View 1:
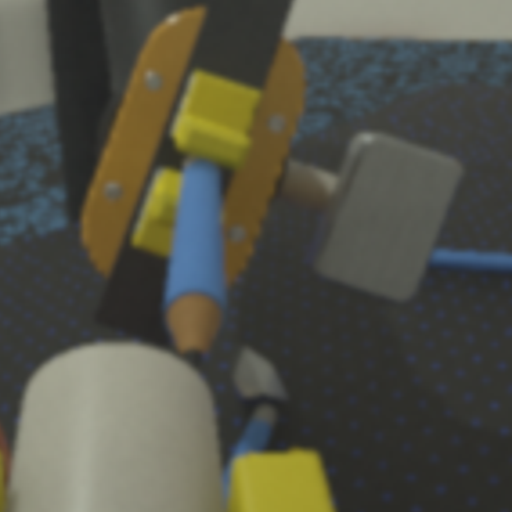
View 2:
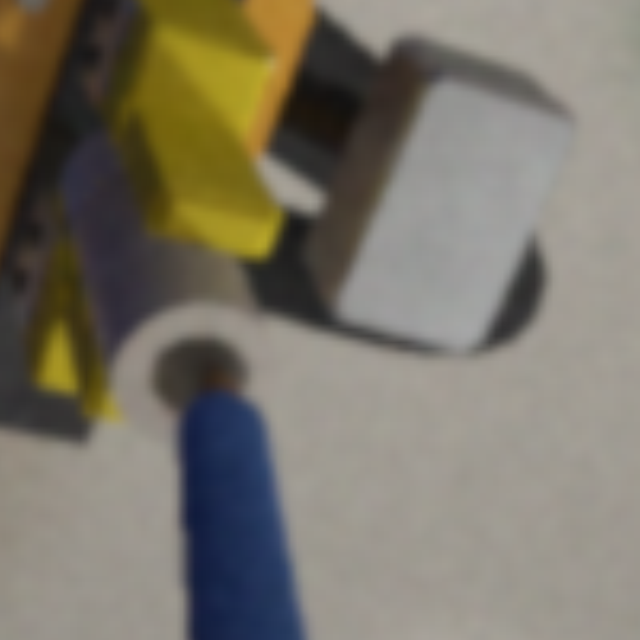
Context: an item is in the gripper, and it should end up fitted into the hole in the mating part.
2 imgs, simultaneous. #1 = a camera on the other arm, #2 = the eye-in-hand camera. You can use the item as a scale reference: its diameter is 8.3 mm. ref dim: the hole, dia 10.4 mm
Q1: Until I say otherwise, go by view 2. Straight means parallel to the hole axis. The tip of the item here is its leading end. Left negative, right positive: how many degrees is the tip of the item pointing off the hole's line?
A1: 6°
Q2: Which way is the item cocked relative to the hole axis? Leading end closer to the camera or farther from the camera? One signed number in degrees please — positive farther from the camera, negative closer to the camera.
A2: 11
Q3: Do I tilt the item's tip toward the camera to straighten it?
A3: Yes.
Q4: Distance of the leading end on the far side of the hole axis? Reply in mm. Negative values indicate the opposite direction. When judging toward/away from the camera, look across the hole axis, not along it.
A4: -8.4
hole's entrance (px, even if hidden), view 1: (118, 413)
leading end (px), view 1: (192, 370)
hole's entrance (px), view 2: (196, 378)
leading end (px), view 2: (214, 364)
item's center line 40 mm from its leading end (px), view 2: (238, 571)
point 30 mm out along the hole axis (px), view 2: (260, 546)
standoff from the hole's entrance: 11.1 mm
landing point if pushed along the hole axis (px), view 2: (193, 310)
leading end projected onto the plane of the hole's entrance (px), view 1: (198, 434)
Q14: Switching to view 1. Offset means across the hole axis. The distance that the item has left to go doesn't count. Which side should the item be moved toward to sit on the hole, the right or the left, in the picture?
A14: left
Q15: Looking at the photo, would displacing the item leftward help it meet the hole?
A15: Yes
